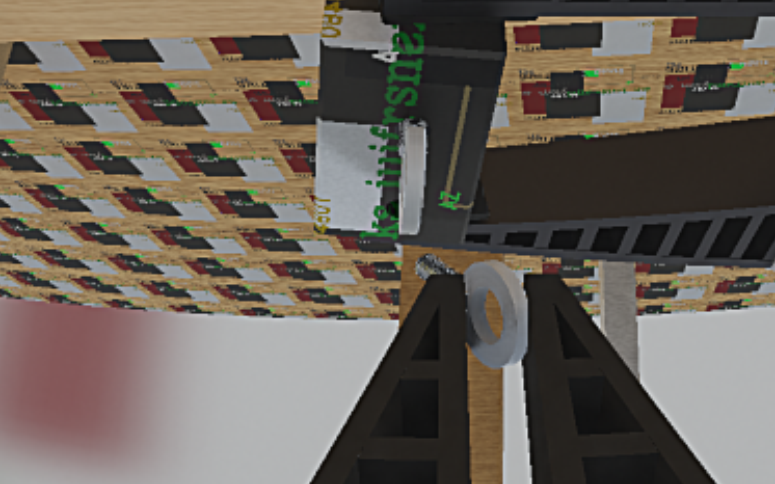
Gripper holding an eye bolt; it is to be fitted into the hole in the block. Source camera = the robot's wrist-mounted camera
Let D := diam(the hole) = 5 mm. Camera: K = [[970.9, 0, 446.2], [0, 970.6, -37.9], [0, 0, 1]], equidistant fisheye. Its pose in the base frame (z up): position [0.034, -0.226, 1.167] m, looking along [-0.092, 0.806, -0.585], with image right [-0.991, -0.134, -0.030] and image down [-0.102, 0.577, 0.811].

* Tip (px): [426, 265]
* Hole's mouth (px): [401, 209]
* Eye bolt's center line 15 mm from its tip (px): [479, 303]
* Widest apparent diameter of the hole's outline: 32 px
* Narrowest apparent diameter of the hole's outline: 19 px
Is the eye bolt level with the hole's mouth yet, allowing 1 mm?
No
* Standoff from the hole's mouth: 10.3 mm
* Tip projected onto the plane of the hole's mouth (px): [426, 209]
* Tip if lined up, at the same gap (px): [400, 264]
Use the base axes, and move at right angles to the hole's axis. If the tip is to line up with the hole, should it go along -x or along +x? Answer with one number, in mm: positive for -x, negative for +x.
-3.8
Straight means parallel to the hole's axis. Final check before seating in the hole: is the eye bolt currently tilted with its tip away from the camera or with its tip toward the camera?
It is tilted with its tip 33° away from the camera.
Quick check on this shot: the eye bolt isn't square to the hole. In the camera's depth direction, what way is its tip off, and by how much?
Away from the camera, 33°
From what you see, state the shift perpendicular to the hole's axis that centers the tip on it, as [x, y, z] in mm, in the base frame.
[3.8, 0.3, 0.1]
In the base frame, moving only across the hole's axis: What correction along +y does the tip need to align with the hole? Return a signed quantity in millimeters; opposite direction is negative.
0.3
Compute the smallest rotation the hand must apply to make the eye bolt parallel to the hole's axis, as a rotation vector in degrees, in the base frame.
[-33, 26, 7]
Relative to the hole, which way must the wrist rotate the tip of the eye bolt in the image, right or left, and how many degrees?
Right, 28 degrees
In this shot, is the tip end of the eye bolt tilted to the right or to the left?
It's tilted to the left.
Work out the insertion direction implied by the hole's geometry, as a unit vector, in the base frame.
[0.00, 0.27, -0.96]
